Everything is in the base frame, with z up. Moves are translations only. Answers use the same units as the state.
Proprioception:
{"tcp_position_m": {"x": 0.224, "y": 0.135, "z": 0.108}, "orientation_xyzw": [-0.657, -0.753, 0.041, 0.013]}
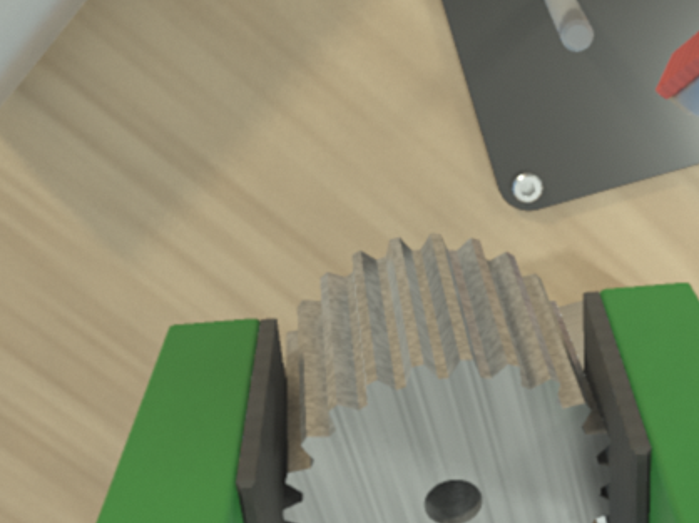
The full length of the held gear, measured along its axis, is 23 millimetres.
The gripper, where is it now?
{"x": 0.224, "y": 0.135, "z": 0.108}

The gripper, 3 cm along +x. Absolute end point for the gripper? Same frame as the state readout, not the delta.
{"x": 0.254, "y": 0.135, "z": 0.108}

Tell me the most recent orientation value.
[-0.657, -0.753, 0.041, 0.013]
